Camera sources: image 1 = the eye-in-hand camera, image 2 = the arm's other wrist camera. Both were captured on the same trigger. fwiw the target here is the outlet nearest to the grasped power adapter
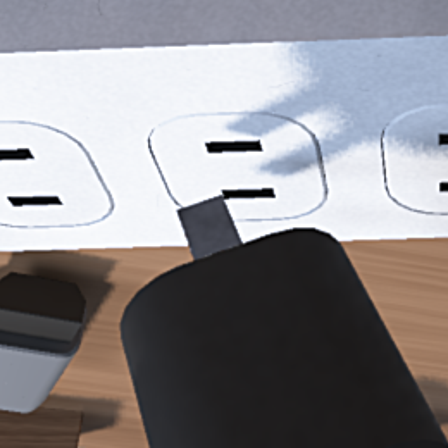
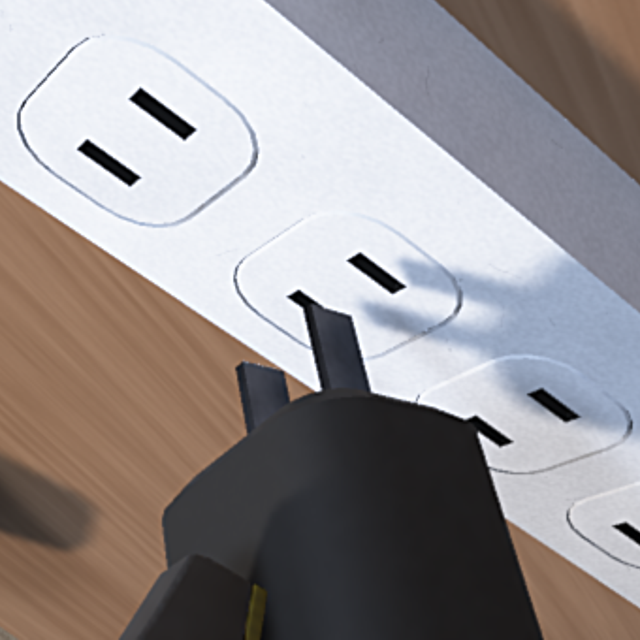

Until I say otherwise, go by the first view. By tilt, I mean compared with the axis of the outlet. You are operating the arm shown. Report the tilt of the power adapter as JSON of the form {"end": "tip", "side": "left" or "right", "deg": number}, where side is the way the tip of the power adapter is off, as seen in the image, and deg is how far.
{"end": "tip", "side": "left", "deg": 19.9}
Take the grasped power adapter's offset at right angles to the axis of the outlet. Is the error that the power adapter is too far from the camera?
Yes
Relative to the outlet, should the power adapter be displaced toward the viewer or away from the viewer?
Toward the viewer
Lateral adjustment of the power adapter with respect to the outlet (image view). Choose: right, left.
Right
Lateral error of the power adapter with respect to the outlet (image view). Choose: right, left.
Left
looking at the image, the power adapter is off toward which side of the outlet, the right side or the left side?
the left side
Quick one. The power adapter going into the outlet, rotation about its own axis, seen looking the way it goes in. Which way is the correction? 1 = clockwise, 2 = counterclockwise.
2
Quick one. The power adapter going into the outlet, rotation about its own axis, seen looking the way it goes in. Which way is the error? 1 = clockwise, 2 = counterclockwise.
1
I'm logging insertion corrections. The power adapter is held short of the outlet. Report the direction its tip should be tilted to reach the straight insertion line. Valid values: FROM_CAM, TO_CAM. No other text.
TO_CAM
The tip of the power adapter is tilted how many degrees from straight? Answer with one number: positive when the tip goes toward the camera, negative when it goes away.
-20.4°
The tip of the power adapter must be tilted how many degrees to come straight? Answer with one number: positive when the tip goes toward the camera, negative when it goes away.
+20.4°
